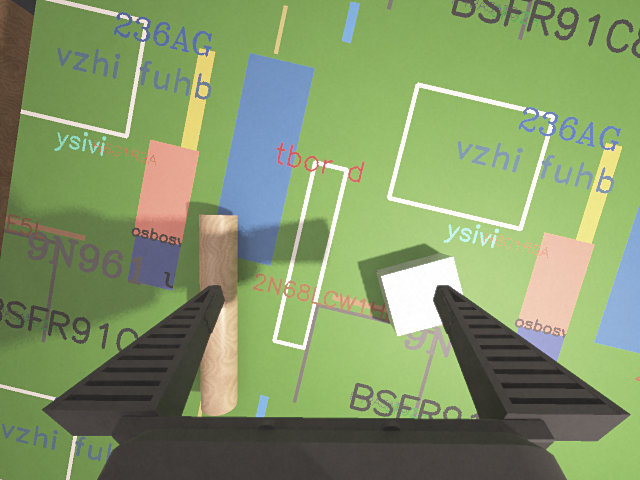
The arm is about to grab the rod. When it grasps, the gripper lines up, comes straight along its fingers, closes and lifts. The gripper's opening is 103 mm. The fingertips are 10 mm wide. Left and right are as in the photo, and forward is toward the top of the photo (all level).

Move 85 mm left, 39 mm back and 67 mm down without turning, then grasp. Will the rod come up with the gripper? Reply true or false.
true
